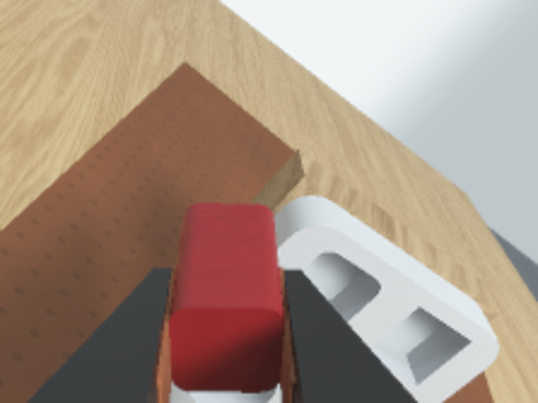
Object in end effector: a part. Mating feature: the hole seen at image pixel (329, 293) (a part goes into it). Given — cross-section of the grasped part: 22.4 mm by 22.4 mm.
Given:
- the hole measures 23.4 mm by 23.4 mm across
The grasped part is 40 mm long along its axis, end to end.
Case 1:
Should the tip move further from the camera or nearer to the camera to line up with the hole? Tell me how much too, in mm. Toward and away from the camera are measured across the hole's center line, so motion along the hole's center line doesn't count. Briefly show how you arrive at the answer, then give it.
Tip at (228, 242), hole at (329, 293)
Gap along the axis ≈ 9.9 mm
Pushed straight in, it lands at (227, 221)
Its miss has a component of 86.1 px nearer to the camera
Scale that way ≈ 2.93 px/mm
Offset = 86.1 / 2.93 = 29.4 mm
Answer: 29.4 mm further

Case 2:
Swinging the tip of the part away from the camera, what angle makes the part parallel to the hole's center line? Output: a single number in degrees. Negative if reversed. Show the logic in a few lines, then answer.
Tip at (228, 242)
30 mm back along its center line: (227, 319)
If it were straight, that would be at (231, 321)
The difference has a component of 3.2 px nearer to the camera
At about 3.6 px/mm, that's 3.2 / 3.6 = 0.9 mm
Its back end leans asin(0.9 / 30) = 2° that way, so its tip points further from the camera
Answer: -2

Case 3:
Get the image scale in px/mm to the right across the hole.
3.5

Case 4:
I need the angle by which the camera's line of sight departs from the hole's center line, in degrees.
40

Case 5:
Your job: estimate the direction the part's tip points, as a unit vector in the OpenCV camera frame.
[-0.02, -0.52, 0.85]

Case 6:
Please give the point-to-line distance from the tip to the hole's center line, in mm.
38.5
